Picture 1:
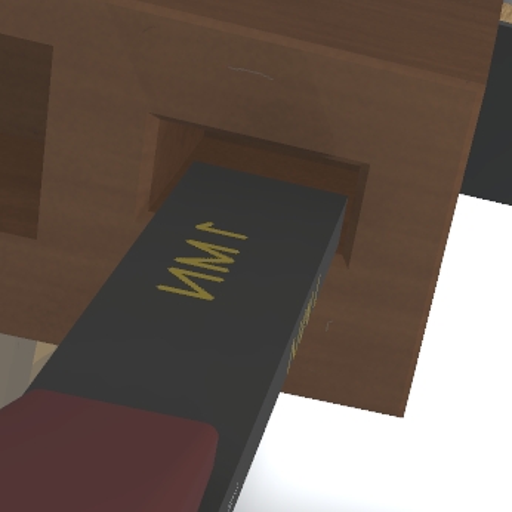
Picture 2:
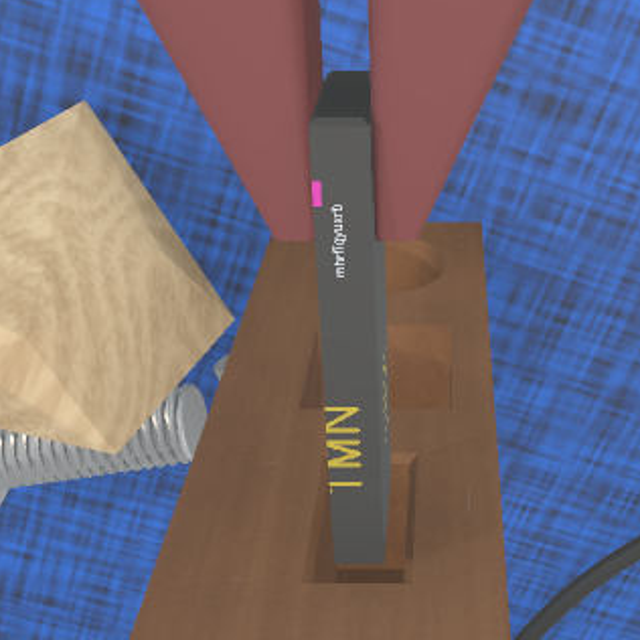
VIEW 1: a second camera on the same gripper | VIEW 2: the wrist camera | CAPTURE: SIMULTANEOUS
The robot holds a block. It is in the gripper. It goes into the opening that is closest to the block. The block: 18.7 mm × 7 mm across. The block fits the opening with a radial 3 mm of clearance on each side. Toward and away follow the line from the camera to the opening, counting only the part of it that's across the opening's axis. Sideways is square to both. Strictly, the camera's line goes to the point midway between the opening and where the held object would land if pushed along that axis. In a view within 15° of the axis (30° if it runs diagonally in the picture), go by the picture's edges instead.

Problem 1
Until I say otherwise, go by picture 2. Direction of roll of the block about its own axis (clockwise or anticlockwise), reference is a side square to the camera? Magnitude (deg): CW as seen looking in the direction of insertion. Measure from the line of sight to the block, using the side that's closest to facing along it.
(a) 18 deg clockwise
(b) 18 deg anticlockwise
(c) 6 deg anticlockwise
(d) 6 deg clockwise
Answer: d

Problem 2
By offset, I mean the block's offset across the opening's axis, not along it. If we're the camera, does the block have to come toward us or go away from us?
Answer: away from us

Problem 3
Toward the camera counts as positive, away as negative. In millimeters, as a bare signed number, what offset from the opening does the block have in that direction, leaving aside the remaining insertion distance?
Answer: 2.6

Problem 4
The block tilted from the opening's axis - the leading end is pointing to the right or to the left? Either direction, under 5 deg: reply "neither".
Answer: neither
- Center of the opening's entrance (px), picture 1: (250, 193)
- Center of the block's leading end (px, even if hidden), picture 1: (269, 200)
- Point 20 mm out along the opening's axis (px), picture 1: (200, 278)
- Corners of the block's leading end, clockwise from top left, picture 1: (202, 164), (342, 197), (334, 234), (196, 203)
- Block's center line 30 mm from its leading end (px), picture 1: (191, 341)
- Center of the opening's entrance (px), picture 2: (364, 512)
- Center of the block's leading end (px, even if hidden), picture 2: (364, 519)
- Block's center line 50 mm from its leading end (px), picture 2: (351, 219)
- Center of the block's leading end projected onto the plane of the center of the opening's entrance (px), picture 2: (364, 525)
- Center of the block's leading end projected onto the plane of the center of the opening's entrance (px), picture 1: (271, 196)
